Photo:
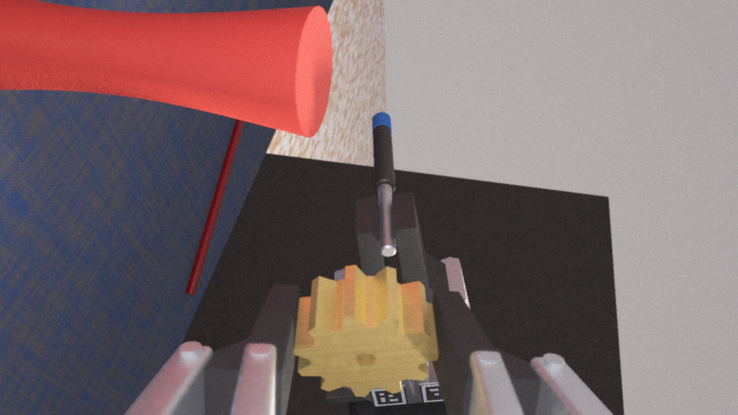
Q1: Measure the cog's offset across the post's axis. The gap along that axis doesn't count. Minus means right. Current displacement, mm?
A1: 8 mm
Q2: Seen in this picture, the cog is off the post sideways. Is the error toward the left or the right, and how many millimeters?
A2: Toward the left, 8 mm
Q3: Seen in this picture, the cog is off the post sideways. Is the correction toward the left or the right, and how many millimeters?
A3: Toward the right, 8 mm
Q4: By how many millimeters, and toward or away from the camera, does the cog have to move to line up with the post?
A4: 5 mm away from the camera.
